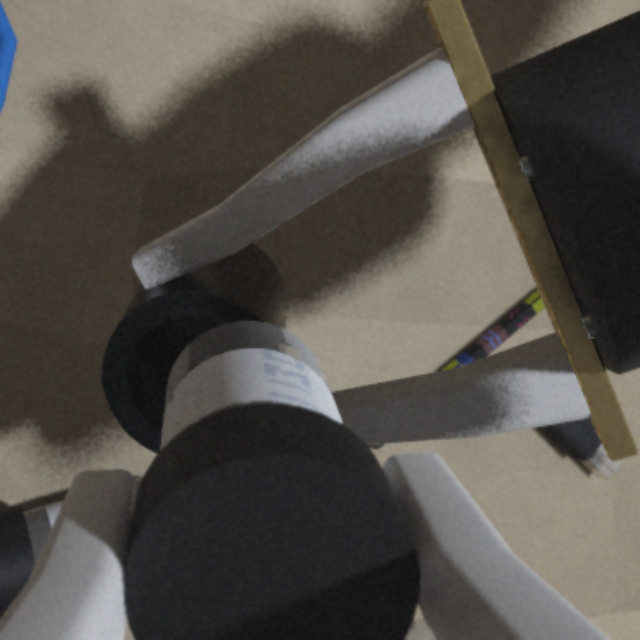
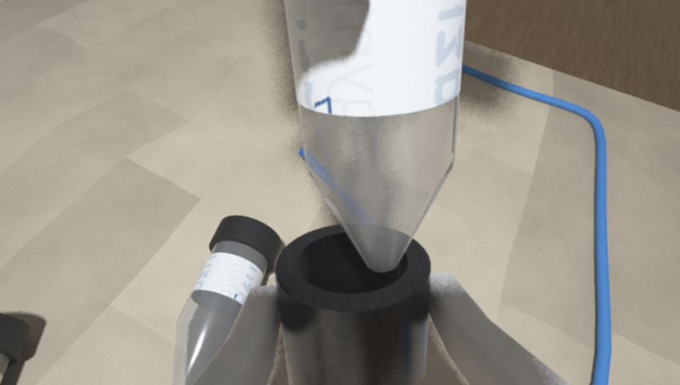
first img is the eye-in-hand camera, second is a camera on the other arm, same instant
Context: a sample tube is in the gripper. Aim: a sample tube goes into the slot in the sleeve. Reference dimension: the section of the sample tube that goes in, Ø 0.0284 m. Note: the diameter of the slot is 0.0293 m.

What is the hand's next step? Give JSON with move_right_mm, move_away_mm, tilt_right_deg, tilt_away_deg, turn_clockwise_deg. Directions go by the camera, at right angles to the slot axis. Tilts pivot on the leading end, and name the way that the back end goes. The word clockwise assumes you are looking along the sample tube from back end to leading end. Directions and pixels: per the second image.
{"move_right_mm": -7.2, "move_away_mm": 13.9, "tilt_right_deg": 2, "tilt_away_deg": 6, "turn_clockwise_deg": 0}
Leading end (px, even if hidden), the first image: x=239, y=345
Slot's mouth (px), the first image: x=193, y=379
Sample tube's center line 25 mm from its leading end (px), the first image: x=246, y=395
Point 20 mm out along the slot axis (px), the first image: x=182, y=420
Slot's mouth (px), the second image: x=352, y=258
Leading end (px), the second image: x=381, y=261
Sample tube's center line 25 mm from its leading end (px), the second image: x=378, y=160
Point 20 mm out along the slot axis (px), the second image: x=349, y=189
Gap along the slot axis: 8.1 mm
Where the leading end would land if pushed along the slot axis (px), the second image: x=382, y=291
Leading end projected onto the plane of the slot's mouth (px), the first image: x=241, y=331
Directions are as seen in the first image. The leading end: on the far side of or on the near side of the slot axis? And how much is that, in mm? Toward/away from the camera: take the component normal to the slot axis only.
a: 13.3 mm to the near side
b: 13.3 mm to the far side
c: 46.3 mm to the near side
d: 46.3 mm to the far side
a
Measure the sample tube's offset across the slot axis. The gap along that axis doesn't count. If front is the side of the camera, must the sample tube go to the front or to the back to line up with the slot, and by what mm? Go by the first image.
To the back, 13.3 mm.
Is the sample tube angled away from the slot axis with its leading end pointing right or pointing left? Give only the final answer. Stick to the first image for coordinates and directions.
Left
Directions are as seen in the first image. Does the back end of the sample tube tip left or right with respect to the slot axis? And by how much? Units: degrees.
Right, 5.7 degrees
